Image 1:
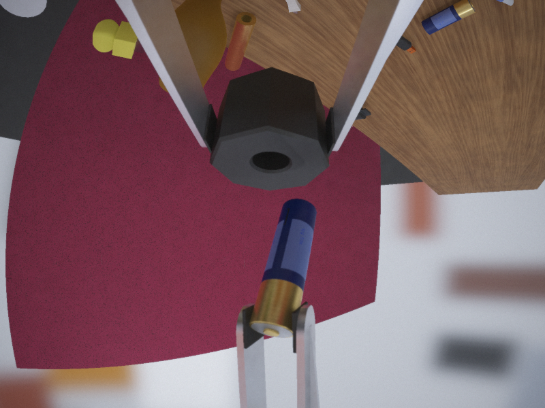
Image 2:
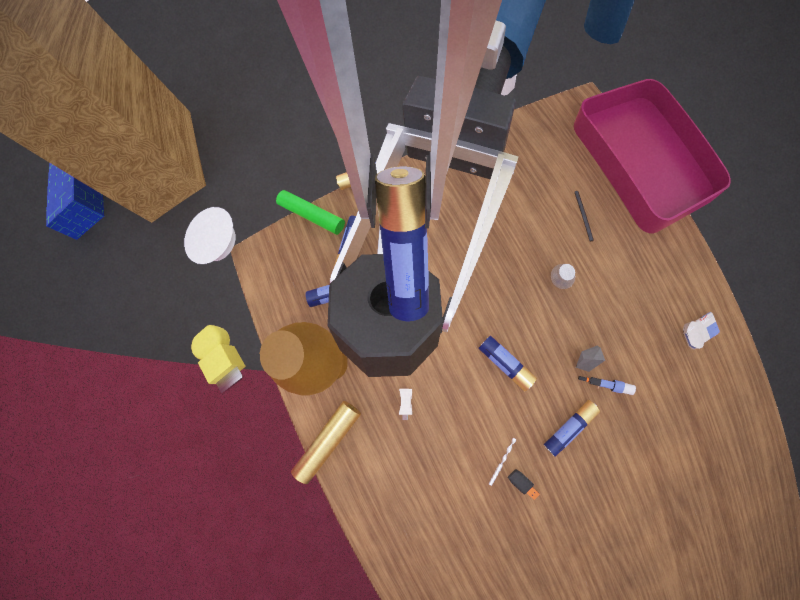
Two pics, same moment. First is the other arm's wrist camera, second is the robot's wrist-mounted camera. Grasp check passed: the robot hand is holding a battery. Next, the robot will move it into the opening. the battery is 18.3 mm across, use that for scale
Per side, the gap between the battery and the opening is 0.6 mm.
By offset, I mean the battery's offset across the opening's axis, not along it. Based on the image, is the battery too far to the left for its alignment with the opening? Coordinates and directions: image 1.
No
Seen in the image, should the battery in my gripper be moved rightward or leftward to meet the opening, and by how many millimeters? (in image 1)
Leftward, 15.3 mm
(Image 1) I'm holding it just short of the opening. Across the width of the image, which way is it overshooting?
To the right.
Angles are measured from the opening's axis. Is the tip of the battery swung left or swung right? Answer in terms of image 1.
It's swung right.
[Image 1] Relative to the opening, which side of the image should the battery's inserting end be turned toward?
Left
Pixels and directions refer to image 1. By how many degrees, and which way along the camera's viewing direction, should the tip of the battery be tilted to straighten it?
21.7° toward the camera
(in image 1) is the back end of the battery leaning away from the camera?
no
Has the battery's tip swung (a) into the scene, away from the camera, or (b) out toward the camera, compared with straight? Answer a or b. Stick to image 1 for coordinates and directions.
a
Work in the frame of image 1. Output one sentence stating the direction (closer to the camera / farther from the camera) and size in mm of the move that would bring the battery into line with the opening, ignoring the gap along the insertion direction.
Move it 11.9 mm closer to the camera.
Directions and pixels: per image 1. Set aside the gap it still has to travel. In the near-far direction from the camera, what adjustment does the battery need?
Move it nearer the camera.
